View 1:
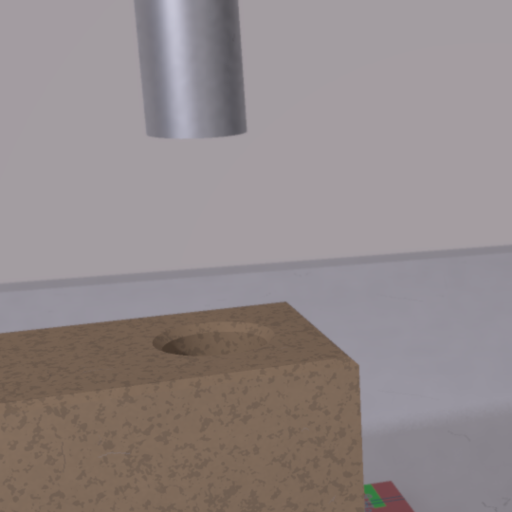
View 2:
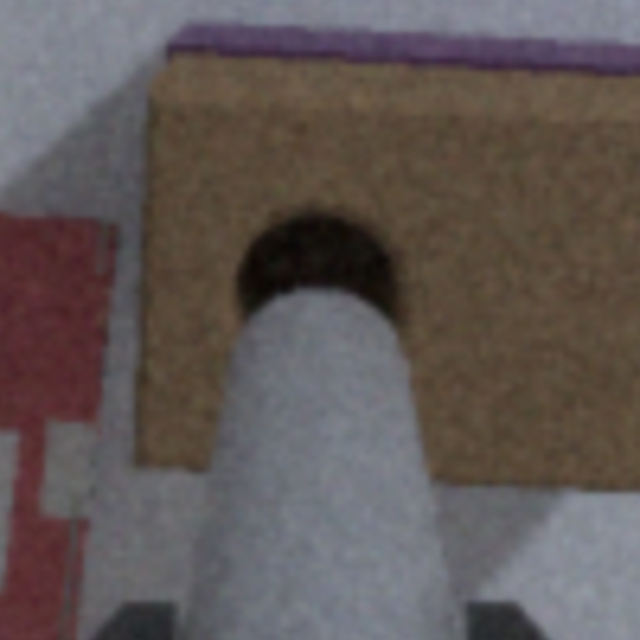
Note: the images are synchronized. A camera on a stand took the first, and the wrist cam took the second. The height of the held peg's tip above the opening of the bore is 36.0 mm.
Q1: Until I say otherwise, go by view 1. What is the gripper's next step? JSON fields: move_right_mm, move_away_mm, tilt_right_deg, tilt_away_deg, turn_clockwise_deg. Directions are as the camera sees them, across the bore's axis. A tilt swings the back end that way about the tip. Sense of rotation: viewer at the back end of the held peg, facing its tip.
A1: {"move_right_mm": 0.2, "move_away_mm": 0.0, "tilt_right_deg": 0, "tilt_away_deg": 0, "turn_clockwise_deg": 0}
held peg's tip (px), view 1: [197, 132]
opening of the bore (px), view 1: [214, 338]
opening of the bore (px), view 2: [315, 298]
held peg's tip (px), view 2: [317, 377]
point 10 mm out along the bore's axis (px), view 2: [315, 317]
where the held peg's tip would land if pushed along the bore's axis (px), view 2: [317, 298]
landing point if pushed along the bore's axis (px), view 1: [213, 338]
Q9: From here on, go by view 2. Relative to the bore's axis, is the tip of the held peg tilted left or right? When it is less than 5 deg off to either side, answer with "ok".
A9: ok
